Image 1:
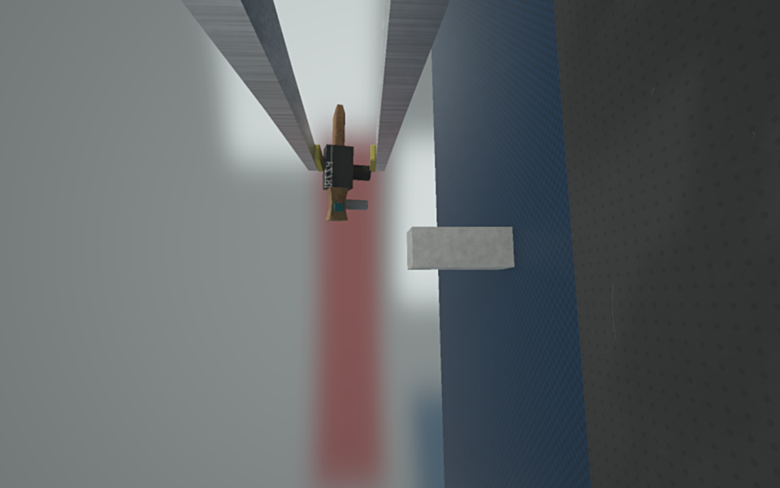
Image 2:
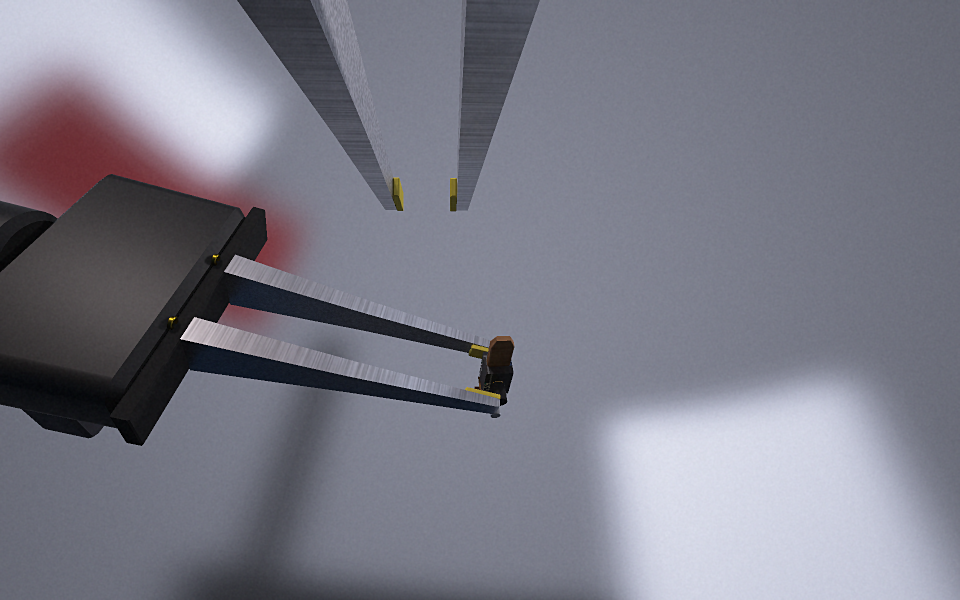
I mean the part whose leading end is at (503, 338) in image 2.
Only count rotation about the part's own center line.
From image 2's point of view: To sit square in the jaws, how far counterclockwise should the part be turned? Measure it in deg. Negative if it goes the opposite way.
-12

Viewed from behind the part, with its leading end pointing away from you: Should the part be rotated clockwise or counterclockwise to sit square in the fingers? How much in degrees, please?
12 deg counterclockwise
